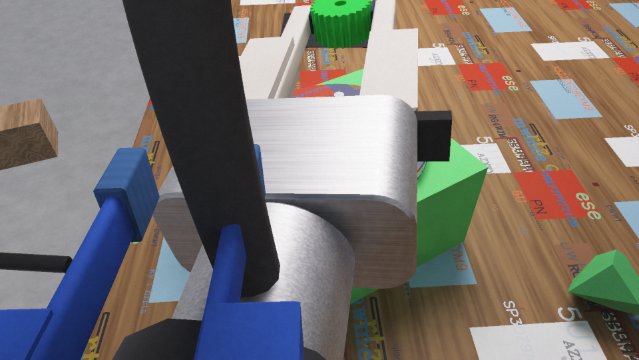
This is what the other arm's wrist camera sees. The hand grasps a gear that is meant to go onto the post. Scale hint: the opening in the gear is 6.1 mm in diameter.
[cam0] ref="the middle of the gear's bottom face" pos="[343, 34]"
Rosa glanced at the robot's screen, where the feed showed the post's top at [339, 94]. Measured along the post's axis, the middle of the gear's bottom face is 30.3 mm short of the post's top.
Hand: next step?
Tilt the gear's rear end 7° to the right, pivoting on its lower end. Move the gear 1.9 mm to the left and 9.7 mm nearer to the camera. Then push it straight on.
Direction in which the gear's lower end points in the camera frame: [0.14, 0.73, 0.67]
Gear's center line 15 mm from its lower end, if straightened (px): [344, 5]
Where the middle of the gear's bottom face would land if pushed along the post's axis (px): [342, 84]
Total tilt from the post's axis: 7°
